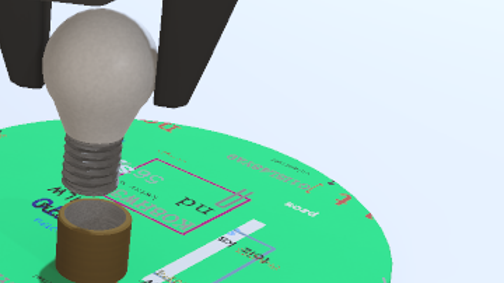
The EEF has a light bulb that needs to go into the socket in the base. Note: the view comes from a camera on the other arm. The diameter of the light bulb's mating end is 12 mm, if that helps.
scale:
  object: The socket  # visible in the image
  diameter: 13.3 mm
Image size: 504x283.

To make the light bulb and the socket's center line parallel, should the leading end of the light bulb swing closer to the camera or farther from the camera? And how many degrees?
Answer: 0°

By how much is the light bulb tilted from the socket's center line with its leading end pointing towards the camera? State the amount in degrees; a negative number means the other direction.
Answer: 0

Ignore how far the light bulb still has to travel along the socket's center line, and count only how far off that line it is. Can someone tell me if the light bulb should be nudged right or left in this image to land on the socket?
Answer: It should be nudged right.

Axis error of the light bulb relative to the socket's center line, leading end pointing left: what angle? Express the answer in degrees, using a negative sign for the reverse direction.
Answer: 1

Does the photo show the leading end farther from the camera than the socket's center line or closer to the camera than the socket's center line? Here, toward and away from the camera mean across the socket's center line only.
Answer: closer

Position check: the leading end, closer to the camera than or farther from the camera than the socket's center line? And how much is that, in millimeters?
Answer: 6.7 mm closer

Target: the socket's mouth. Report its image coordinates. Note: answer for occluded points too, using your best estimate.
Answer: (95, 214)

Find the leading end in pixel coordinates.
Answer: (89, 183)

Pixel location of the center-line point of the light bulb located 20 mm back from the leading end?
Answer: (97, 93)

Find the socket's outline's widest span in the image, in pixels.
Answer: 62

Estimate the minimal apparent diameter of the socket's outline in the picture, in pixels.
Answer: 30

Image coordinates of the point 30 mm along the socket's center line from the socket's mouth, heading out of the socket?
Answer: (104, 85)

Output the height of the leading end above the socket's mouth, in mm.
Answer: 10.9

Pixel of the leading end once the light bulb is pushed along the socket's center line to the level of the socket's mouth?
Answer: (86, 229)
